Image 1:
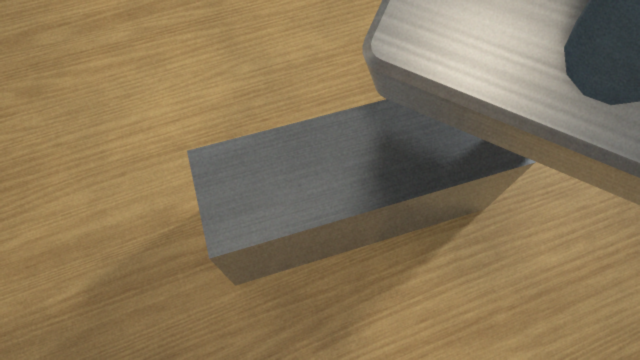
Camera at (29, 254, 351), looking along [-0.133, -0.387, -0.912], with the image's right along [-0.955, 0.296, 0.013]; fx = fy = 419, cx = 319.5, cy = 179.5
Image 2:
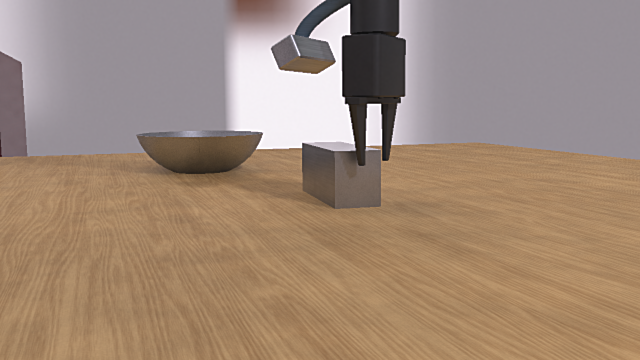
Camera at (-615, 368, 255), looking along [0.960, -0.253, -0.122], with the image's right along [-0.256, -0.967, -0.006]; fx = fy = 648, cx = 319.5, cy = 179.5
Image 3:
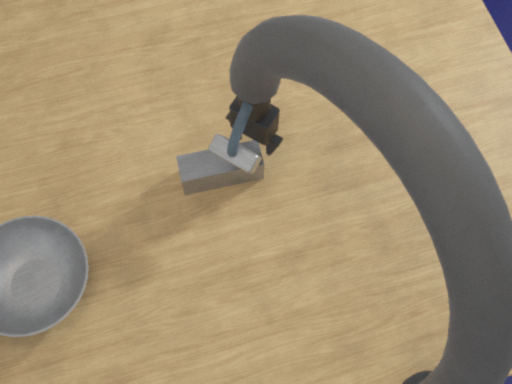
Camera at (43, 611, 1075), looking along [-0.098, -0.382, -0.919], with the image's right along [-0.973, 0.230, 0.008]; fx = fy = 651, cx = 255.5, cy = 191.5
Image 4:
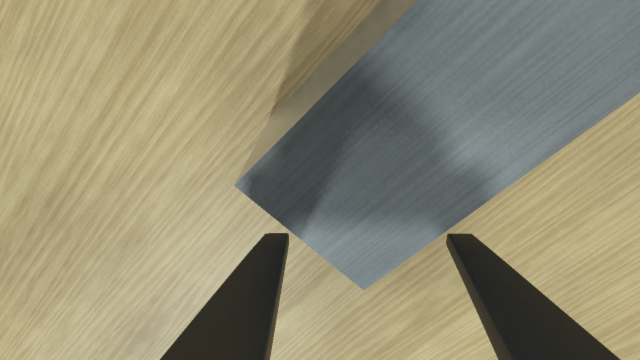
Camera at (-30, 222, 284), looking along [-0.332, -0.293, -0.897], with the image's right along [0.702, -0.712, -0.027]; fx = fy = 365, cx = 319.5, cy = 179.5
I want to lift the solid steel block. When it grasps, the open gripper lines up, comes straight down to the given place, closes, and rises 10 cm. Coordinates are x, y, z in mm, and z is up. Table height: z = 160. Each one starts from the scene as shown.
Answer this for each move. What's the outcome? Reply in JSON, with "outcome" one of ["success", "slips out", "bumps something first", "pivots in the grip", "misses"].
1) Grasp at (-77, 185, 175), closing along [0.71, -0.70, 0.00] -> {"outcome": "bumps something first"}
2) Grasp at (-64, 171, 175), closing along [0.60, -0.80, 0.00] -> {"outcome": "slips out"}
